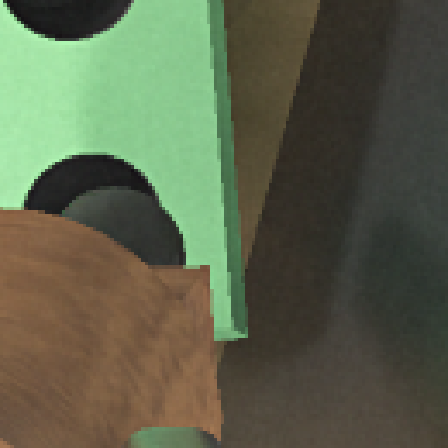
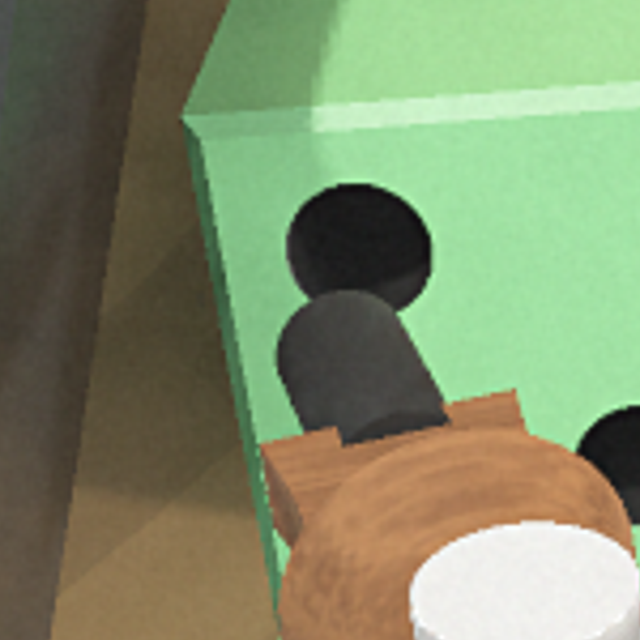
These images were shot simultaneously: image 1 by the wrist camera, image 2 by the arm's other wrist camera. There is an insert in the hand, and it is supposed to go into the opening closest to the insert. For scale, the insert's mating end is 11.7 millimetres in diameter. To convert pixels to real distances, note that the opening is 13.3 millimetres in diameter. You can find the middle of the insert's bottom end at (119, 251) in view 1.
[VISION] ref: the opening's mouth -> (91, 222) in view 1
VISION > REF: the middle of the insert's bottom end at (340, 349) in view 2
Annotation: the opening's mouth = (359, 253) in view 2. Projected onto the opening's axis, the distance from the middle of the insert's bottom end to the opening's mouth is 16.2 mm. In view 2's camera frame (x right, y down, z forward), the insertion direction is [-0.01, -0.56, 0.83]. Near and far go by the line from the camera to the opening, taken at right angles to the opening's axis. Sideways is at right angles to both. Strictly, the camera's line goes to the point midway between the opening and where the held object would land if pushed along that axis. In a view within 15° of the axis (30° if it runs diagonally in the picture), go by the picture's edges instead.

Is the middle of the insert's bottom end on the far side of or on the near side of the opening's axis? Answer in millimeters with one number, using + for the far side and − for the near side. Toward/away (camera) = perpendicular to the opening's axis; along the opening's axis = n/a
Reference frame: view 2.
2.0
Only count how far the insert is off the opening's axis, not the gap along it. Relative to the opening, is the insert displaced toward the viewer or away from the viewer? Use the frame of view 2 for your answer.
Away from the viewer
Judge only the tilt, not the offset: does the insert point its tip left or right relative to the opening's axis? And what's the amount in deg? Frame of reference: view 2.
Left, 17°
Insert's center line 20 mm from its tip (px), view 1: (74, 318)
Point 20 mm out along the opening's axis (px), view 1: (120, 286)
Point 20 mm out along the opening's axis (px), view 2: (340, 348)
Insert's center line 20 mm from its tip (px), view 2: (395, 460)
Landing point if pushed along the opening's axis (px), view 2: (356, 272)
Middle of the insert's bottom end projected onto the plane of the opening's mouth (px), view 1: (95, 202)
